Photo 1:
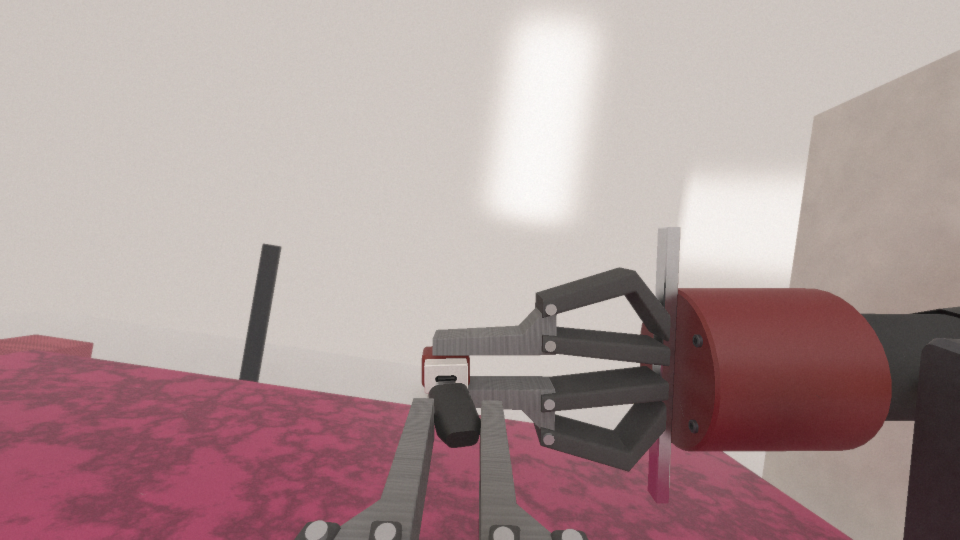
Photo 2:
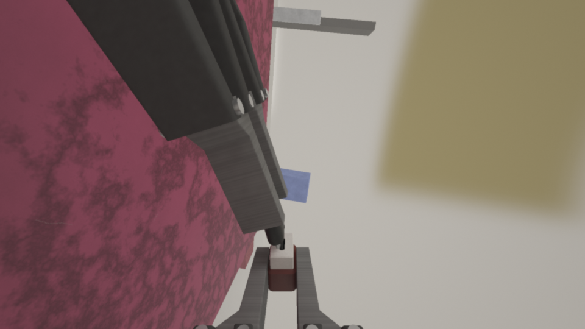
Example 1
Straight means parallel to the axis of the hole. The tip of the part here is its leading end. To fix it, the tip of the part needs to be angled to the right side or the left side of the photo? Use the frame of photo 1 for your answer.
It needs to be angled to the right side.

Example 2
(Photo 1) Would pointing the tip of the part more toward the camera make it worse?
Yes

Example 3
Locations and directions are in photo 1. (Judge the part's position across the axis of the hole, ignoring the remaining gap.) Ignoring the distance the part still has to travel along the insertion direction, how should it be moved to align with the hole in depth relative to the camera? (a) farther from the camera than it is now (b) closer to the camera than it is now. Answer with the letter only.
b

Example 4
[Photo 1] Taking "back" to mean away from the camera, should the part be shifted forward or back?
forward
